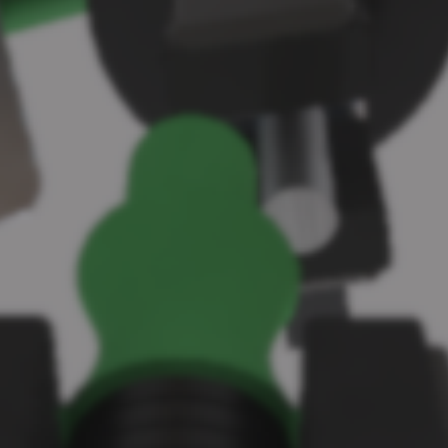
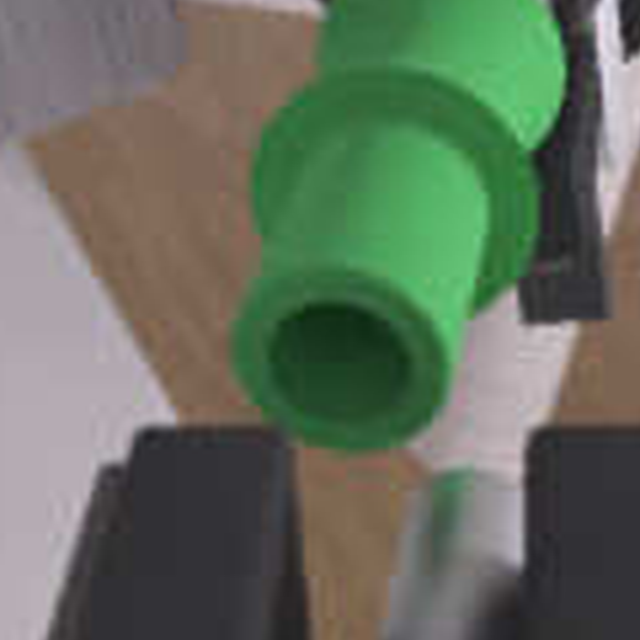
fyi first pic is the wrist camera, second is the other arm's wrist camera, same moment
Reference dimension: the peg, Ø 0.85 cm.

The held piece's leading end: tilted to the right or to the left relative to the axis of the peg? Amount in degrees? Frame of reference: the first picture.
1 degree left
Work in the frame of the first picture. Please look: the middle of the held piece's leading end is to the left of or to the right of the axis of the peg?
left
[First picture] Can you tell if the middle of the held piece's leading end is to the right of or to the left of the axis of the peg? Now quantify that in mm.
12 mm left
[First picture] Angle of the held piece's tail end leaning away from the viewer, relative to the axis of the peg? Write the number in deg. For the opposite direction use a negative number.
0
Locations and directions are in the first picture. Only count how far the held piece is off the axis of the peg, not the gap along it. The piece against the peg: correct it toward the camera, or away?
away
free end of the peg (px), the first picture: [298, 221]
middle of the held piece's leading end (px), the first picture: [191, 173]
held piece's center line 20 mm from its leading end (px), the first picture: [187, 277]
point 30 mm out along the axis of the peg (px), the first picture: [312, 389]
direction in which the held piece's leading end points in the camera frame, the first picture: [-0.02, -0.63, 0.78]
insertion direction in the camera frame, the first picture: [-0.01, -0.62, 0.78]
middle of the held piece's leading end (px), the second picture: [339, 365]
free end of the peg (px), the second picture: [473, 519]
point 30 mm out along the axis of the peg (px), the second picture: [515, 283]
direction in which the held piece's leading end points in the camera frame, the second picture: [-0.12, 0.61, -0.78]
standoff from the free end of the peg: 1 mm
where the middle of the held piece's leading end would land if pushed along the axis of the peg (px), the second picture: [336, 375]
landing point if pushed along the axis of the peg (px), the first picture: [192, 168]
